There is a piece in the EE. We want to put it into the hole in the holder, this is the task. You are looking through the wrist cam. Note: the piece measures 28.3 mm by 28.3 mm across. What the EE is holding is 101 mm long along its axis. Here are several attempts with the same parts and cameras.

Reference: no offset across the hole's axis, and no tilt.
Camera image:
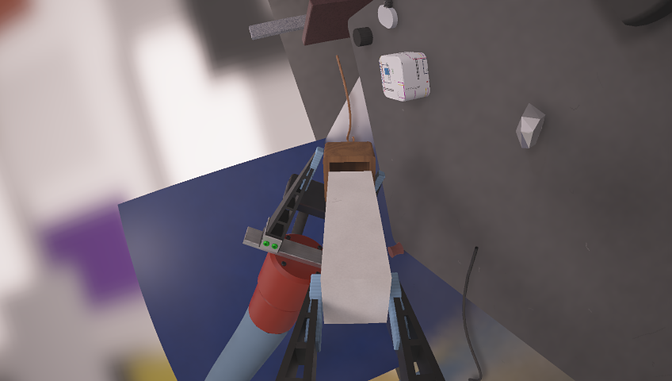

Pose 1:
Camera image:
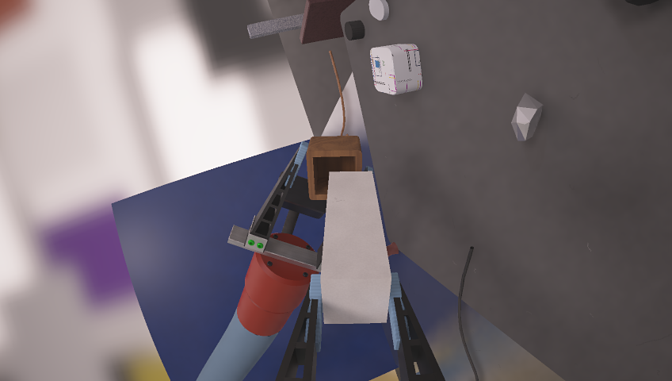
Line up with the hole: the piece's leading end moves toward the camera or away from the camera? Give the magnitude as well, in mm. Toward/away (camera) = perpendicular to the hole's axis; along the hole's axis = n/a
Toward, 8 mm
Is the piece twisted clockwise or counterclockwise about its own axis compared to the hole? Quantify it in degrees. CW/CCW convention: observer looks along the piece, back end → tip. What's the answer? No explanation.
0°
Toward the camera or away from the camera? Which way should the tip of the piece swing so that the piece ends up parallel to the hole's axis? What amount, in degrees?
0°
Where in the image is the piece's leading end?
[350, 190]

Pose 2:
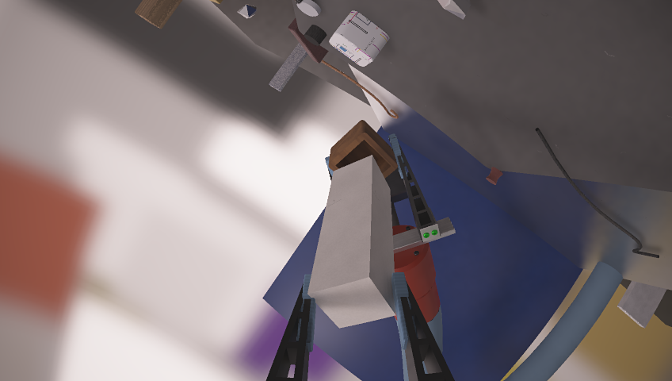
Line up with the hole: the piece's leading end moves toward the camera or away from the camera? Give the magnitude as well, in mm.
Toward, 1 mm
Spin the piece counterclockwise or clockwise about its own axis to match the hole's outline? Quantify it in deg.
Counterclockwise, 17°
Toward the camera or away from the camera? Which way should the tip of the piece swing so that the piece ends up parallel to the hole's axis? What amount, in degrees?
Away, 4°
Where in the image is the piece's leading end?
[362, 180]

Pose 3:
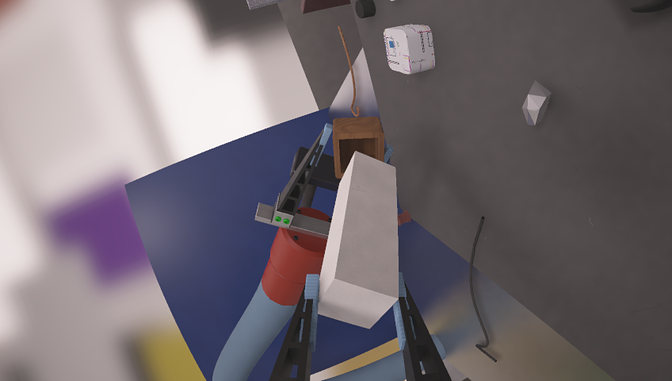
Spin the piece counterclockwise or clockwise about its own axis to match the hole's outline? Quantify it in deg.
Counterclockwise, 24°
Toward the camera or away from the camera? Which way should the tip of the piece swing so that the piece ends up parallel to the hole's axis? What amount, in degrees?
Away, 1°
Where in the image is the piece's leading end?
[366, 175]

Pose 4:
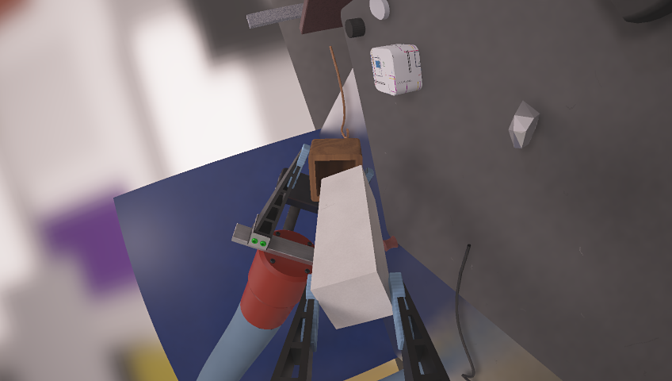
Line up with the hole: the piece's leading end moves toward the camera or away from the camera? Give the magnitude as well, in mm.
Toward, 3 mm
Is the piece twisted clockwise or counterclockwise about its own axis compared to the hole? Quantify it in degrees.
Counterclockwise, 20°
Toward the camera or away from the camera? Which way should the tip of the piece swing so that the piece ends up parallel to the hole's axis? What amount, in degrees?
Toward, 2°
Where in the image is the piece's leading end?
[348, 189]

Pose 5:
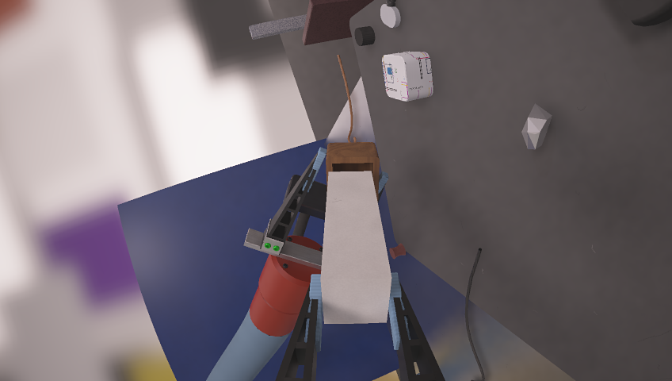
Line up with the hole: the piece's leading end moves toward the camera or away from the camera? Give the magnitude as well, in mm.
Toward, 1 mm
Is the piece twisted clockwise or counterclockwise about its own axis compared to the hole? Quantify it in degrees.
0°
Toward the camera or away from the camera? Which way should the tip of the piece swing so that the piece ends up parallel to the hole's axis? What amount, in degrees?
0°
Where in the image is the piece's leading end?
[350, 190]

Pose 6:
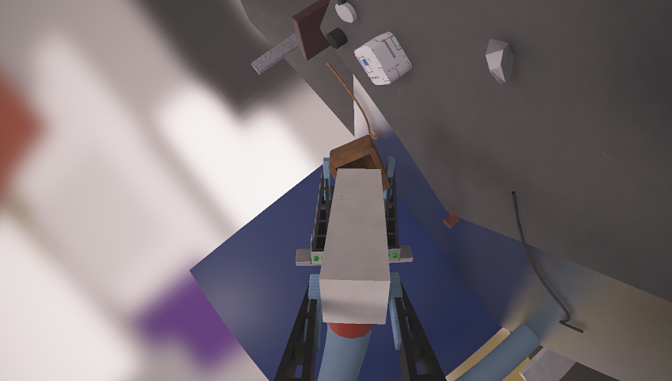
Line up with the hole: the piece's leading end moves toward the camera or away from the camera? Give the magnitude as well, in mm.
Away, 5 mm
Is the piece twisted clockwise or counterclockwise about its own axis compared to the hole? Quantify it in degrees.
Clockwise, 24°
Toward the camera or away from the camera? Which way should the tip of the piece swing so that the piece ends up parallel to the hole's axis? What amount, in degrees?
Away, 1°
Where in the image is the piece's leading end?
[359, 187]

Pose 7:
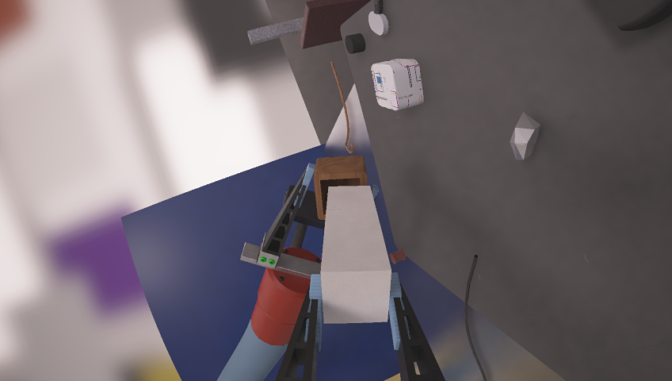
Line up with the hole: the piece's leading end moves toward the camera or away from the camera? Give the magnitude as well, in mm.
Toward, 2 mm
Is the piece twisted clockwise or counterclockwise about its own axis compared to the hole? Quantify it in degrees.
Clockwise, 2°
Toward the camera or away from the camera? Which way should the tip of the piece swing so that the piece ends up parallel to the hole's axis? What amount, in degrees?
Toward, 8°
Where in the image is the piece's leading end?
[349, 205]
